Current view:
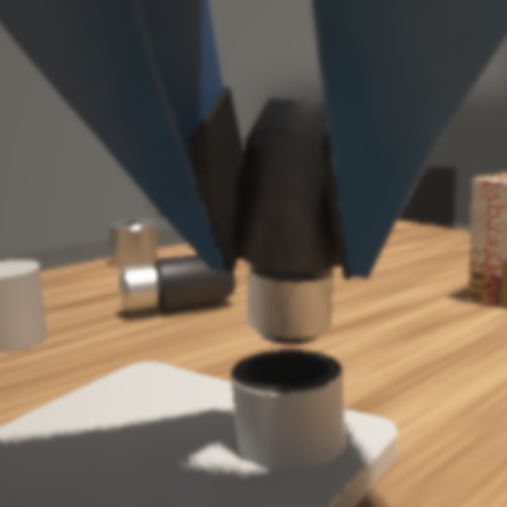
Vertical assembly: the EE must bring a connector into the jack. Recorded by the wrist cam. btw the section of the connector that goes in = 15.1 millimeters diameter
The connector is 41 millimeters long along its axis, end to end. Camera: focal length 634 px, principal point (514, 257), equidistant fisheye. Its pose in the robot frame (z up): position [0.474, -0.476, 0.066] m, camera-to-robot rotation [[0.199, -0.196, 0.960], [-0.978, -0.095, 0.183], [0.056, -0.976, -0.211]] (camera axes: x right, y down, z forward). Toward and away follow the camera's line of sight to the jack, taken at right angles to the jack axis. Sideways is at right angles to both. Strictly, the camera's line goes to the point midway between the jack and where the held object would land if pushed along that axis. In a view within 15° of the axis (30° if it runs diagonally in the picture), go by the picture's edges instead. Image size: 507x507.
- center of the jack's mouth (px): (286, 369)
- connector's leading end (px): (288, 333)
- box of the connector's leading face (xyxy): [259, 323, 318, 345]
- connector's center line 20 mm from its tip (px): (294, 222)
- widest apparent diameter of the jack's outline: 85 px
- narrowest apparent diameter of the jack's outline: 33 px
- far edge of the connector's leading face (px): (288, 323)
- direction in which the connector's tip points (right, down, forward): [-0.13, 0.97, 0.21]
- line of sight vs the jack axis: 68 degrees
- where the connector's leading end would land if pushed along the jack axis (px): (291, 369)
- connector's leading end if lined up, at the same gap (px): (284, 333)
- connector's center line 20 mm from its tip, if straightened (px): (285, 221)
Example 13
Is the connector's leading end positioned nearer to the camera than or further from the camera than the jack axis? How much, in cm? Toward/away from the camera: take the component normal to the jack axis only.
0.04 cm nearer
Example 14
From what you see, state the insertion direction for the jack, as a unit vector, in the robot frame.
[0.00, 0.00, -1.00]
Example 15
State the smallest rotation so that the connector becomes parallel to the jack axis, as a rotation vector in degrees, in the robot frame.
[-5, -1, 0]
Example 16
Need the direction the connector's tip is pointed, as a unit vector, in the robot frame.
[-0.01, 0.08, -1.00]
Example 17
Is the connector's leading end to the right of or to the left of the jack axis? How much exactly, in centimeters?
0.08 cm right
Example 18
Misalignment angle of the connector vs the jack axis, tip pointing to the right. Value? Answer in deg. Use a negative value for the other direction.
-4
